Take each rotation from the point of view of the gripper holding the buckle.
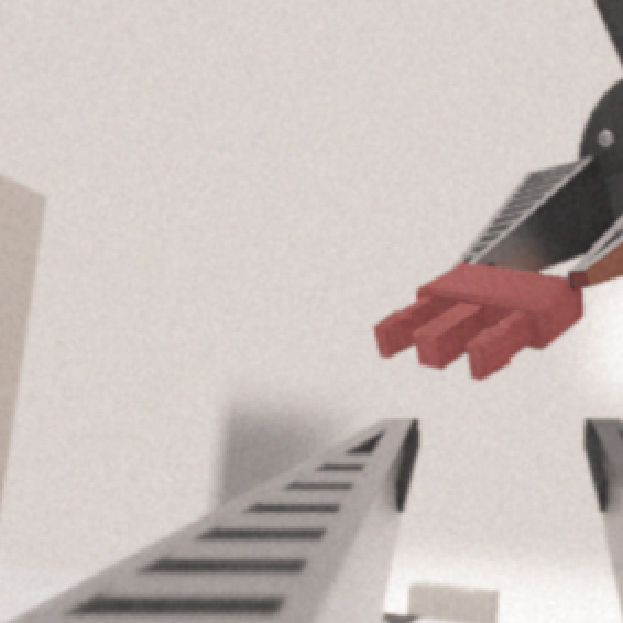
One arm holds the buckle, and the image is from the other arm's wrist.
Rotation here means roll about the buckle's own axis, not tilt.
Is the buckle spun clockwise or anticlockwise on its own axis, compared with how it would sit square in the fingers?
anticlockwise
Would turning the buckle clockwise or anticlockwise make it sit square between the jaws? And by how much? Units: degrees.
clockwise, 14°
